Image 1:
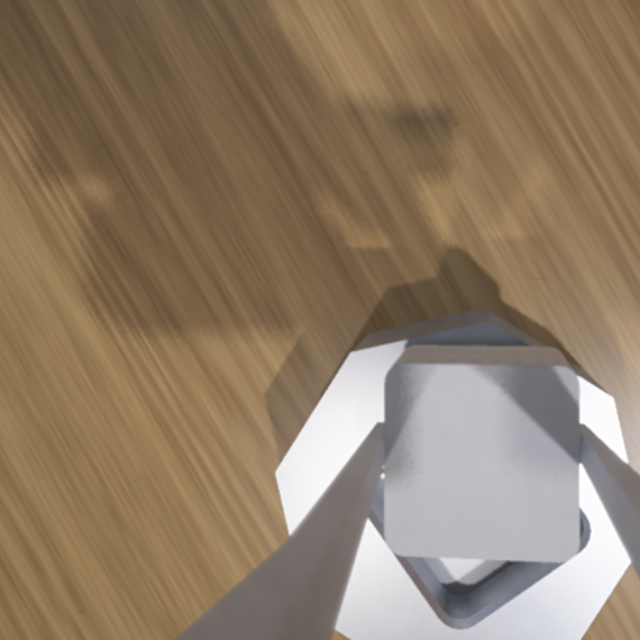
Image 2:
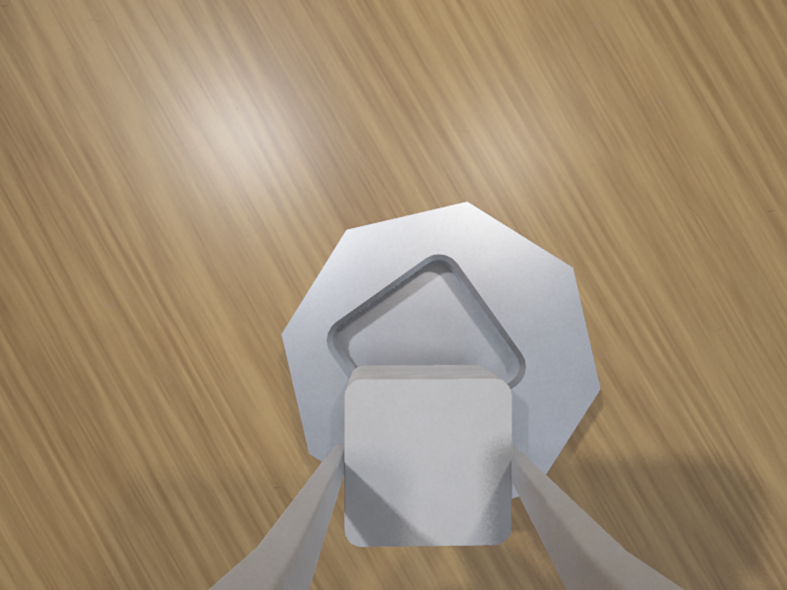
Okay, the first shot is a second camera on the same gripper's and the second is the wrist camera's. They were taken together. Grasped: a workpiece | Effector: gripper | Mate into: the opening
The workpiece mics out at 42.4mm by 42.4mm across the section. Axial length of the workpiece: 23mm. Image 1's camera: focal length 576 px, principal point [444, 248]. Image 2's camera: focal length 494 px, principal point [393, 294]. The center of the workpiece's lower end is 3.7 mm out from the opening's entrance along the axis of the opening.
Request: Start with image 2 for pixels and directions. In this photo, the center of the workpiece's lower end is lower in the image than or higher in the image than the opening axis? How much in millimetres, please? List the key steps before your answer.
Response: Leading end at [420, 435], opening at [425, 353]
Gap along the axis ≈ 3.7 mm
Pushed straight in, it lands at [420, 432]
Its miss has a component of 78.4 px down in the image
Scale that way ≈ 3.25 px/mm
Offset = 78.4 / 3.25 = 24.1 mm
Answer: 24.1 mm lower
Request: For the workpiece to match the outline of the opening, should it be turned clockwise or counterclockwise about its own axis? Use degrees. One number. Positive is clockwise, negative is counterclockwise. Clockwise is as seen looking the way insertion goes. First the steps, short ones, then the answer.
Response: Across its leading end, its midline runs from [350, 436] to [491, 435]
Matched to the opening, that would run from [363, 476] to [478, 394]
So it's rolled about 35° clockwise
Answer: -35
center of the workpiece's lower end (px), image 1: [481, 427]
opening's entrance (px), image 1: [475, 514]
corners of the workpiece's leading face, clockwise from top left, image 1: [400, 344], [565, 346], [565, 513], [400, 507]
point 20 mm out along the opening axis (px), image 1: [477, 555]
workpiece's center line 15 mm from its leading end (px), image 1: [481, 448]
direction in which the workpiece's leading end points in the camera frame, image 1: [0.07, -0.01, 1.00]
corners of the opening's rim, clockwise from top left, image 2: [325, 336], [443, 252], [527, 371], [408, 454]
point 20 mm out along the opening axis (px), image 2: [429, 363]
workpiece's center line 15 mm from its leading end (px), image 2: [425, 452]
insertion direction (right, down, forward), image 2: [0.02, -0.01, 1.00]
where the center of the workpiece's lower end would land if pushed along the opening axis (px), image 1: [481, 423]
